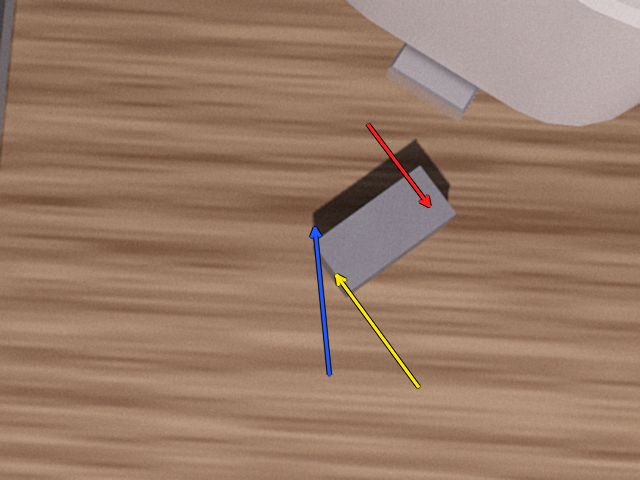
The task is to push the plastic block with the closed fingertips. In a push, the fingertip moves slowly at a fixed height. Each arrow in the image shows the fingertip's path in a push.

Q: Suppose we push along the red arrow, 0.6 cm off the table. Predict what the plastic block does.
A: It slides, and turns clockwise by about 50° (seen from above).
